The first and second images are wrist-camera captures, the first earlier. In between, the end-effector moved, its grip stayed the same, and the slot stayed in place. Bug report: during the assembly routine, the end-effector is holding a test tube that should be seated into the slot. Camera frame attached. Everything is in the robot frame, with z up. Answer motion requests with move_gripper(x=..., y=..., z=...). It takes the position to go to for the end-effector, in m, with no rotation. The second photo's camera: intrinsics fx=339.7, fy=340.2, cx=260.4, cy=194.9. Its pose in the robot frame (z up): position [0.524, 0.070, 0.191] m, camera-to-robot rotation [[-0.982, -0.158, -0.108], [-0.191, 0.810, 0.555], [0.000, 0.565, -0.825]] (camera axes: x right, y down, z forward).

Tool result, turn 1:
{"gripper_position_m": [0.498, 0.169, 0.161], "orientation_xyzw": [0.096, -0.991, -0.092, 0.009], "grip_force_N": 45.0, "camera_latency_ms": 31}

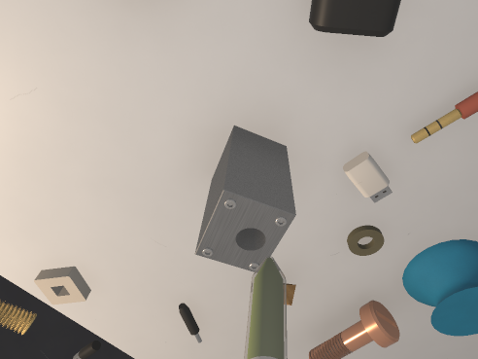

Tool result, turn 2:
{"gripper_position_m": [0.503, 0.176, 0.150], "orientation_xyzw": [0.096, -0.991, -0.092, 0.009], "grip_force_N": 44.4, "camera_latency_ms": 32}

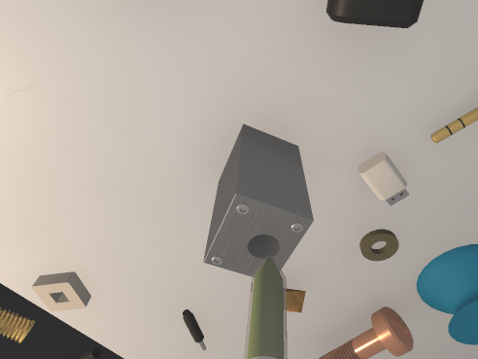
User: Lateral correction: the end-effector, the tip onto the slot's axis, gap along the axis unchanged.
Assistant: move_gripper(x=0.506, y=0.174, z=0.150)

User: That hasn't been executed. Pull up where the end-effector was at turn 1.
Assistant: [0.498, 0.169, 0.161]

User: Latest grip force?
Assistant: 44.4 N
